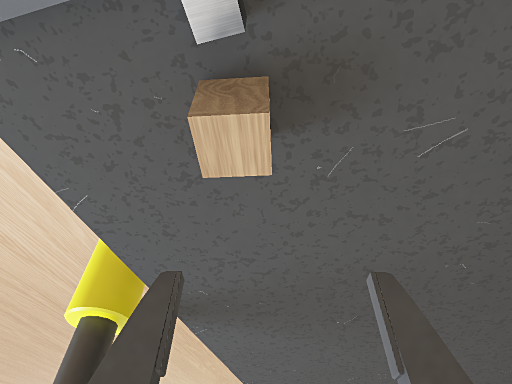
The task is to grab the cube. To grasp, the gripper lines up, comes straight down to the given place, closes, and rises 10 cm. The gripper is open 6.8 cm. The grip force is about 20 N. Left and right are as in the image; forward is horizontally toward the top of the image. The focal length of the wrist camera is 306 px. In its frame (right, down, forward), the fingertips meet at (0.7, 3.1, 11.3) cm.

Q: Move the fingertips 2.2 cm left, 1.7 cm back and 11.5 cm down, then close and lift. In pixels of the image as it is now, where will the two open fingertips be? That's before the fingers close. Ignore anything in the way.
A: (186, 135) and (287, 135)

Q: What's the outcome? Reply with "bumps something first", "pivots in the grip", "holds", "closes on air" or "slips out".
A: holds

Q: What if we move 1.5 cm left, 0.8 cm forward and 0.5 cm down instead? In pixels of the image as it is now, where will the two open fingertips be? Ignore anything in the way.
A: (142, 249) and (329, 249)

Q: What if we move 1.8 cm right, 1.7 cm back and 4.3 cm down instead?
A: (239, 216) and (373, 216)
